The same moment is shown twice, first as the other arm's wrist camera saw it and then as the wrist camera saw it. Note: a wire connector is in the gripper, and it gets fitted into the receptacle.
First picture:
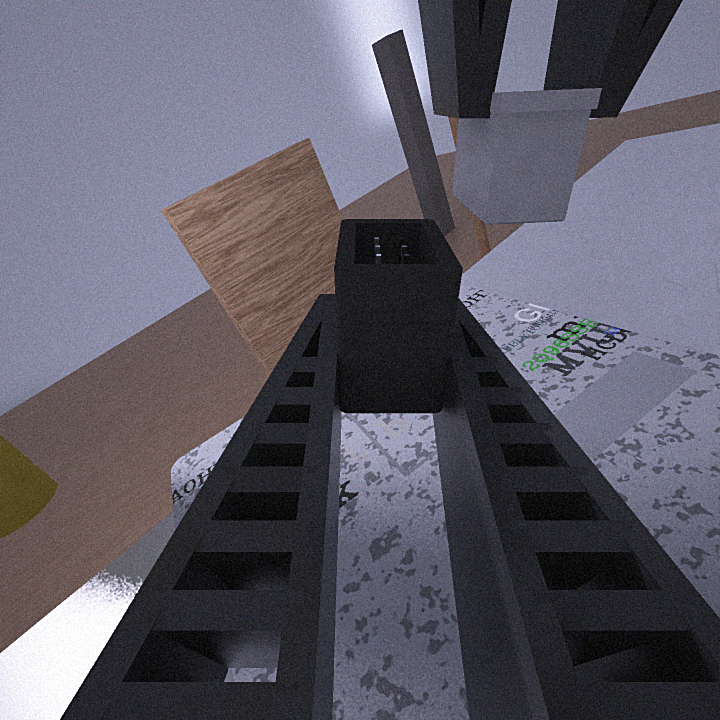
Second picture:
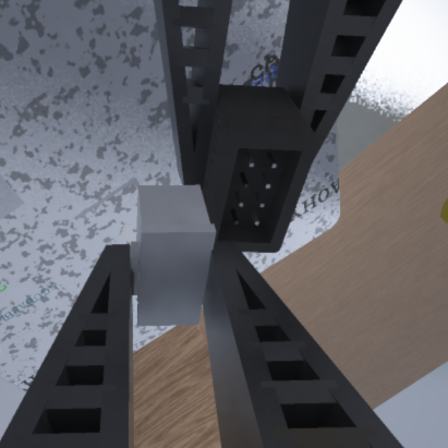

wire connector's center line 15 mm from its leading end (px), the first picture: x=518, y=92
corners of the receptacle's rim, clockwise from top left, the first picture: x=355, y=222, x=421, y=222, x=441, y=264, x=354, y=264
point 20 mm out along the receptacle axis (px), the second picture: x=281, y=268
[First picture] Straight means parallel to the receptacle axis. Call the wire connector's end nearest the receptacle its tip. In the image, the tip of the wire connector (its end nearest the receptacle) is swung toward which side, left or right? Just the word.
right
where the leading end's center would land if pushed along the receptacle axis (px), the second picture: x=163, y=219
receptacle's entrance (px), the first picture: x=392, y=240
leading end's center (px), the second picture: x=164, y=230
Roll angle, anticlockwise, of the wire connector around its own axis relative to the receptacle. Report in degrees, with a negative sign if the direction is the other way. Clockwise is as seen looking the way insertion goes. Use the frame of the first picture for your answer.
2
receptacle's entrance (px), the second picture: x=255, y=200
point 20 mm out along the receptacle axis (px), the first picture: x=399, y=78
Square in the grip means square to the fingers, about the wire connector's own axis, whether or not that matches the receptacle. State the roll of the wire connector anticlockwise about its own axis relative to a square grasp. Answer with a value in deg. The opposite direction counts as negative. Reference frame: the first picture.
-3
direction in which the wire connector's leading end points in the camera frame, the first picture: [0.04, 0.84, 0.55]
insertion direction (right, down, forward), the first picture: [0.00, 0.83, 0.55]
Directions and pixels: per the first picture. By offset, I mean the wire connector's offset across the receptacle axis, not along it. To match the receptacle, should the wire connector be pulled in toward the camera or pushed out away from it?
Pulled in
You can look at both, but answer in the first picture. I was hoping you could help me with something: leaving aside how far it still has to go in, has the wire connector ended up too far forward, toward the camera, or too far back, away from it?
back
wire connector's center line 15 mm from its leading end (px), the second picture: x=172, y=283
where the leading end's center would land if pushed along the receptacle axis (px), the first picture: x=496, y=230
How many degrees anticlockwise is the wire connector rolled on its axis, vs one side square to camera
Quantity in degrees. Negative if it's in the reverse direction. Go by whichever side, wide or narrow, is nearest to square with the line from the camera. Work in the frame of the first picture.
20
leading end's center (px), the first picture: x=500, y=207
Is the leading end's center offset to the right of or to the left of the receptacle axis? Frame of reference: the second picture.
left
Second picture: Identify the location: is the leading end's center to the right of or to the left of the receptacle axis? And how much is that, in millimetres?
left, 17.9 mm
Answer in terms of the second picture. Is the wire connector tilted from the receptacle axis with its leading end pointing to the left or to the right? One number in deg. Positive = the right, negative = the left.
-2
